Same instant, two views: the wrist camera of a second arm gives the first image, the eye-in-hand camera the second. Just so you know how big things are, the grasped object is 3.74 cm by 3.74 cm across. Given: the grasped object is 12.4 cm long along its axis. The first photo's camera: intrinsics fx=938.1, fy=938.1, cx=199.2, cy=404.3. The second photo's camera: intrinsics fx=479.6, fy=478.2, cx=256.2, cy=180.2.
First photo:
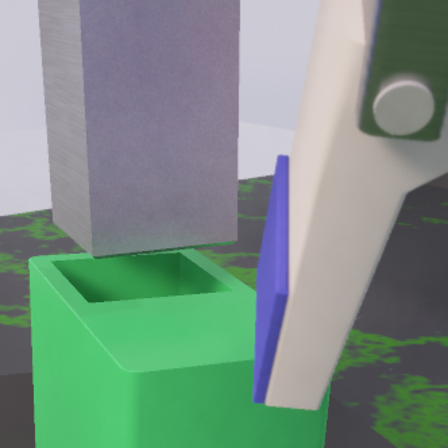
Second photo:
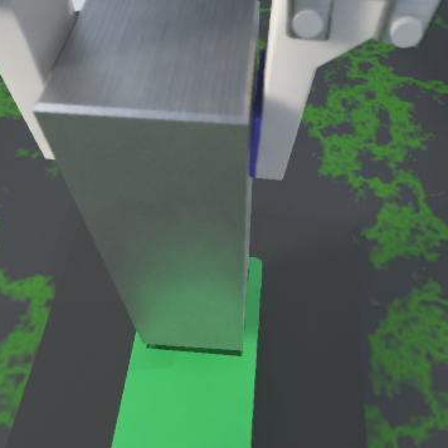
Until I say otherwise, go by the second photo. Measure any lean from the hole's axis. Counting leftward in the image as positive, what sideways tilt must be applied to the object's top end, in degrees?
-2°
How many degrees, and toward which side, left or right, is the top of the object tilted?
2 degrees, left
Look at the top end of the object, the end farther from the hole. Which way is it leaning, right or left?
Left
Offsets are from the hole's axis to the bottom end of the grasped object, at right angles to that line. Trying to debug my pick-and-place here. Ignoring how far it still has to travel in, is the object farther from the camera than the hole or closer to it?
Closer
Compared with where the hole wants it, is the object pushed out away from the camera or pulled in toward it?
Pulled in
